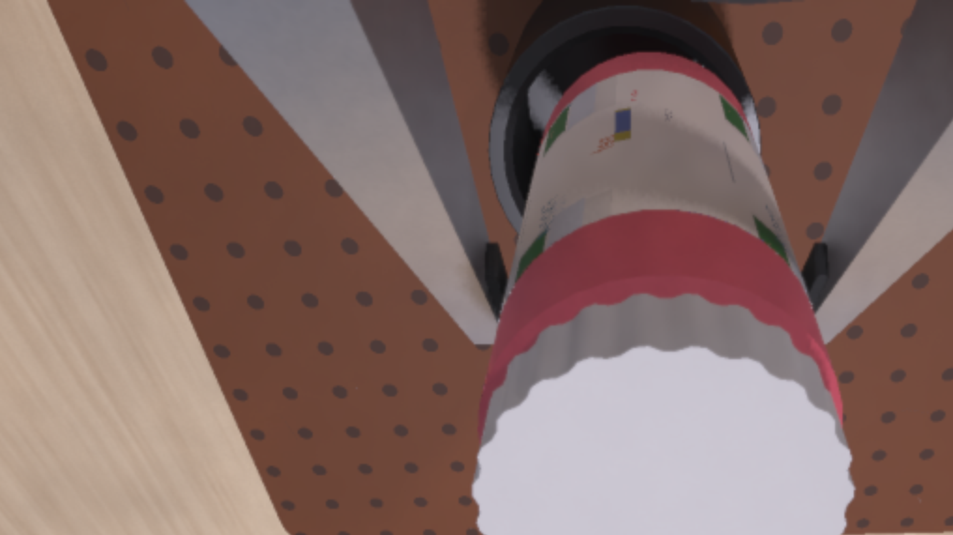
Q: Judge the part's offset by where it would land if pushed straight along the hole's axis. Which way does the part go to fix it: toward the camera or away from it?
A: Away from the camera, 1.2 mm.
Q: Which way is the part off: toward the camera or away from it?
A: Toward the camera, 1.2 mm.
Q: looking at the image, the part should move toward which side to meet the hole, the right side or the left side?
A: the left side
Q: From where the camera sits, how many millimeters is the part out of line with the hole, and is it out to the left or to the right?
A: 5.3 mm, to the right
